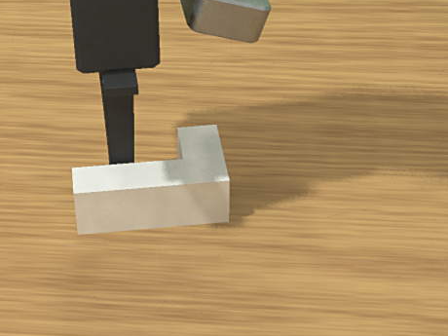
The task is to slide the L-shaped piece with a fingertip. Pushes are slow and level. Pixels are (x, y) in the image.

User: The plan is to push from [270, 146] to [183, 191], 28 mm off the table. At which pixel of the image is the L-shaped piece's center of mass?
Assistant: [164, 186]

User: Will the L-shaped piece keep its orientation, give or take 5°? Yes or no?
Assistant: No
